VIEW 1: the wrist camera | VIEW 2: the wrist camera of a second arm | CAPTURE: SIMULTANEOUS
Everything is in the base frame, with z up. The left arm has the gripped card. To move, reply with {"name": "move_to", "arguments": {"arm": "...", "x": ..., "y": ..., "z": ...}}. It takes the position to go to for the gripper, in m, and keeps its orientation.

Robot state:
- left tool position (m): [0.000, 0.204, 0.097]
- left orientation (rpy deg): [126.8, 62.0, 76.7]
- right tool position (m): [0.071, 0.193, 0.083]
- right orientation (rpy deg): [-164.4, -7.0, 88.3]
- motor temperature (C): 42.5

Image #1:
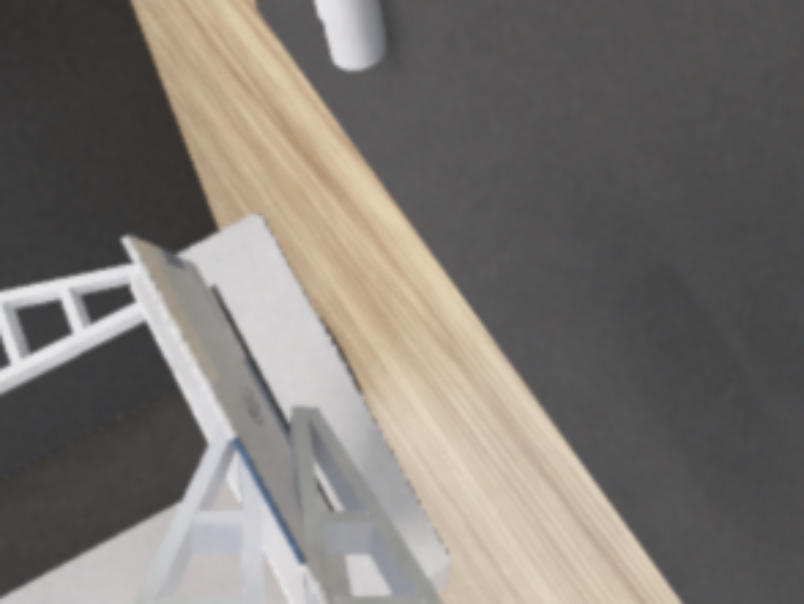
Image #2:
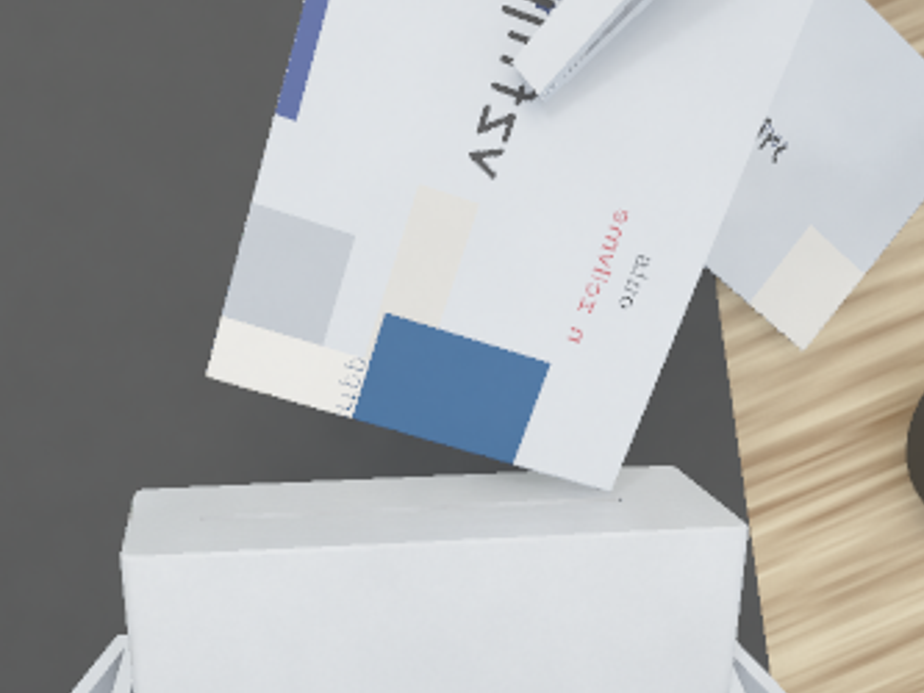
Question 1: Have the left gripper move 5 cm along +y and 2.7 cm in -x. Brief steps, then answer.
Now at [0.000, 0.204, 0.097]
Move by [-0.027, 0.050, 0.000]
x: 0.000 - 0.027 = -0.027
y: 0.204 + 0.050 = 0.254
z: 0.097 + 0.000 = 0.097
Answer: {"name": "move_to", "arguments": {"arm": "left", "x": -0.027, "y": 0.254, "z": 0.097}}
